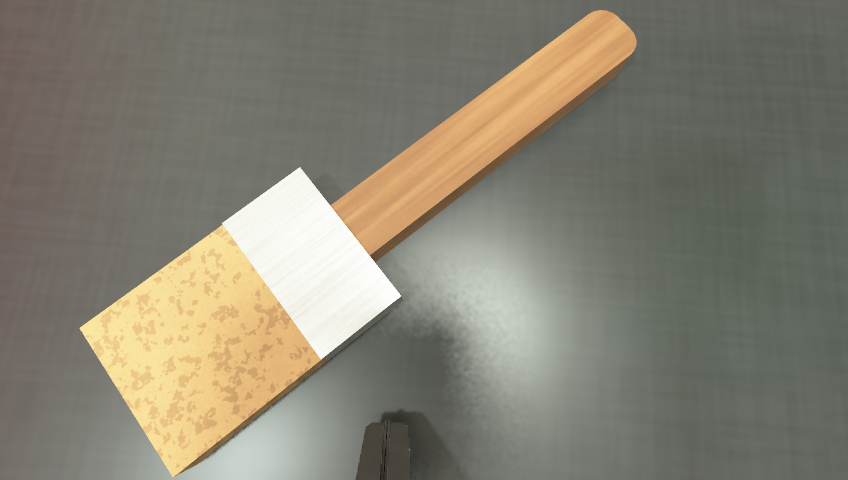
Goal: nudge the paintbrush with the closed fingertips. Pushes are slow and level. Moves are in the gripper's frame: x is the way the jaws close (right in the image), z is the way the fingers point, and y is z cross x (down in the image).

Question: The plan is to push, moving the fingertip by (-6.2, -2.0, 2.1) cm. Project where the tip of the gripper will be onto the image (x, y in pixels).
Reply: (164, 324)

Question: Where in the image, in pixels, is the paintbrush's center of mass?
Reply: (349, 237)

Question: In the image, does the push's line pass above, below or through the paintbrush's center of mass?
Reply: Below it

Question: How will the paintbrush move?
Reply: It slides, and turns clockwise by about 25° (seen from above).
